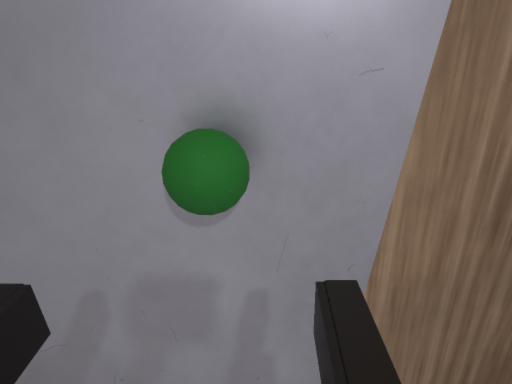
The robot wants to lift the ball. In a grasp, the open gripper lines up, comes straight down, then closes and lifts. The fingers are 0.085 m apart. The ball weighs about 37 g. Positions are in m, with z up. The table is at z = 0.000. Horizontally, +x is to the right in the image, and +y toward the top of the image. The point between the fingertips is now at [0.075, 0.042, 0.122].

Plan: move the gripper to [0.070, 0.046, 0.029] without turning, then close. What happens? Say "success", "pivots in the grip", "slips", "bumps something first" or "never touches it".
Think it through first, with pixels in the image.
Open fingertips: [132, 178] and [283, 174]
Their height above the table: 0.029 m
Way in: clear.
The fingers overlap it by 0.020 m from their tips.
Width at the pads: 0.047 m
Once gripped, the pads press on it about 10° from head-on.
Weight: about 37 g
Center of mass: [206, 172], 0.001 m horizontally from the middle of where it's gripped
The pads can hold that.
Answer: success

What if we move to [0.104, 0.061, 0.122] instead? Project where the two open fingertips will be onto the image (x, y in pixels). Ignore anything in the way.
[121, 261] and [423, 257]

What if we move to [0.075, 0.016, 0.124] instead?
[59, 370] and [309, 370]

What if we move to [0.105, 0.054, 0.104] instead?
[149, 244] and [400, 240]
